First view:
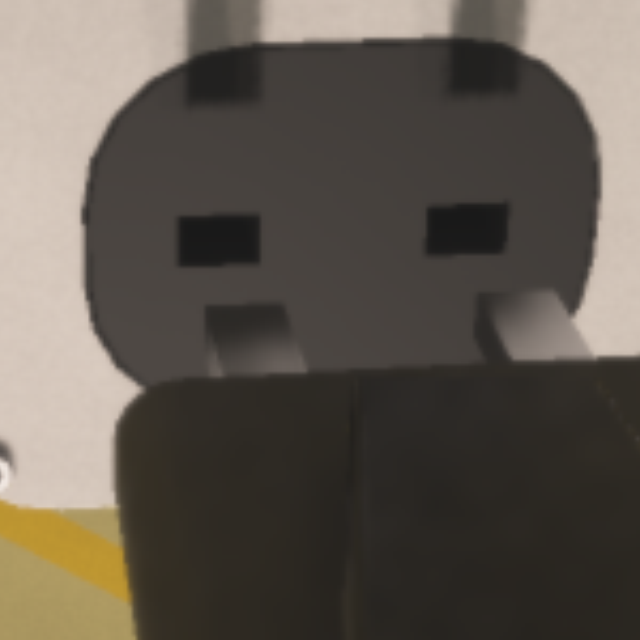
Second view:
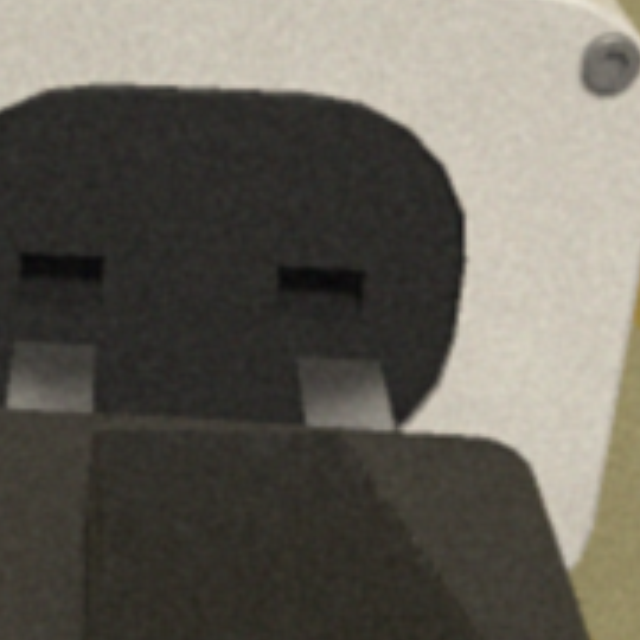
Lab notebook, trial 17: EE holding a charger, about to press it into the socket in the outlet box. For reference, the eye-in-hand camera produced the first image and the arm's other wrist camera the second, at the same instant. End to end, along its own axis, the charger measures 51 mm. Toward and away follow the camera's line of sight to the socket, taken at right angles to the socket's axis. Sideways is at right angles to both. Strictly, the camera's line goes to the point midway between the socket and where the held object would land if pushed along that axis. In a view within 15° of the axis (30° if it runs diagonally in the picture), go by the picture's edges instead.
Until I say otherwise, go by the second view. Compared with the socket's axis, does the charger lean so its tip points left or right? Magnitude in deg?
0 degrees
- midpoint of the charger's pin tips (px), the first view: [378, 316]
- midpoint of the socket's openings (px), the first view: [343, 235]
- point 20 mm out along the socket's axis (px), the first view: [392, 348]
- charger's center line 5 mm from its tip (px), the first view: [391, 347]
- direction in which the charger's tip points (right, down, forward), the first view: [-0.10, -0.43, 0.90]
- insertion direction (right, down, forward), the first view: [-0.10, -0.43, 0.90]
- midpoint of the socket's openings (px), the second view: [189, 287]
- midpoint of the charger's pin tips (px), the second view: [193, 370]
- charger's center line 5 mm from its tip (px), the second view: [194, 401]
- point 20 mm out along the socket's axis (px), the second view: [194, 403]
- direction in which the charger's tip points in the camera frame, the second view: [0.11, -0.43, 0.90]
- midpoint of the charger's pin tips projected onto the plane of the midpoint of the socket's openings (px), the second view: [189, 287]
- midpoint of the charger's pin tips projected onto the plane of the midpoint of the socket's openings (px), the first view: [343, 235]
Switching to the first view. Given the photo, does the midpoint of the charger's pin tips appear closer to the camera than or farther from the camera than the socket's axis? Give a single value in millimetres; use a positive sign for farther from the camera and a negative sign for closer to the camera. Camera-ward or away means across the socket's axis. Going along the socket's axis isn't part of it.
0.0
